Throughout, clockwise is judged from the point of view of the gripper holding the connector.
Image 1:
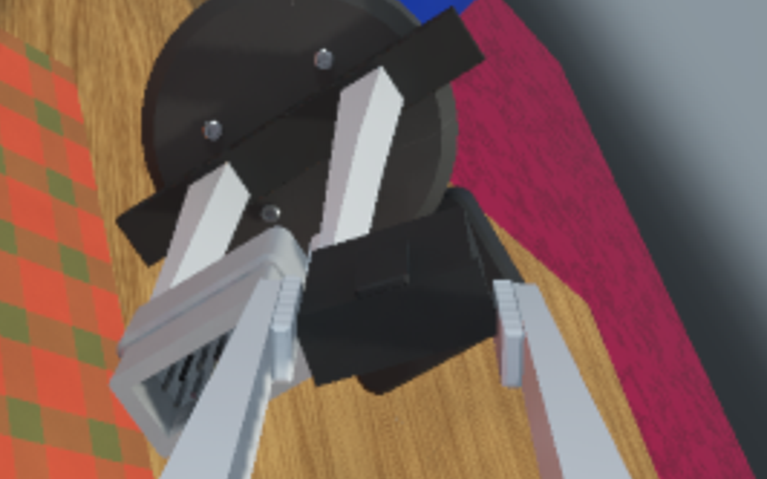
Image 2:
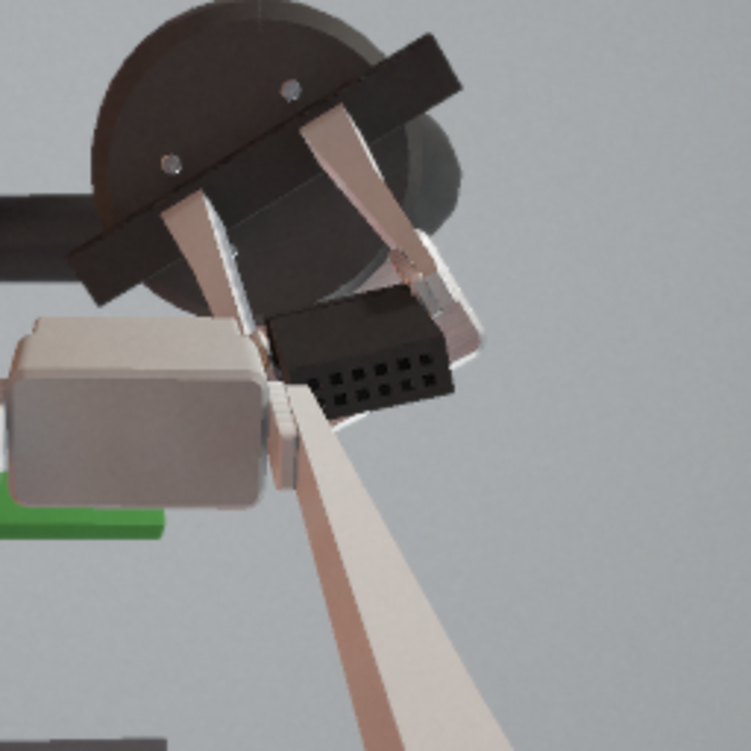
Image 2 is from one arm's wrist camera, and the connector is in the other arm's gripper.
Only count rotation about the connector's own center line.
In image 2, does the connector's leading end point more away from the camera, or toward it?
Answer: Toward
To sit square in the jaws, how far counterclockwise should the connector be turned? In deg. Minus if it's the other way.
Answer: -18.6
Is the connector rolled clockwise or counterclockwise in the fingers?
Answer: Counterclockwise
